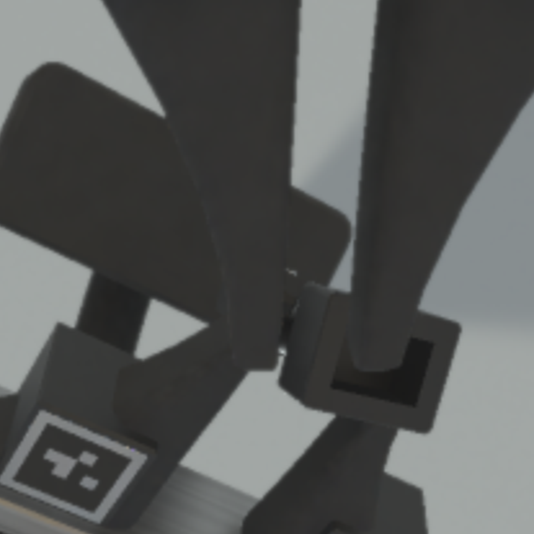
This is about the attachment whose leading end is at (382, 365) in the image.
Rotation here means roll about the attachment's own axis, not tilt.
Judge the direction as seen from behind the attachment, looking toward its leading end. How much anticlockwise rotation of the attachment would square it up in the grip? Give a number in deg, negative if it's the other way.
12
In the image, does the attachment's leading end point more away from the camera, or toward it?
Toward
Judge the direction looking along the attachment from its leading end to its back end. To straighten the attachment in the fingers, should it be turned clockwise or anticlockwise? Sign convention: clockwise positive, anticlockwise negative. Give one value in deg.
12
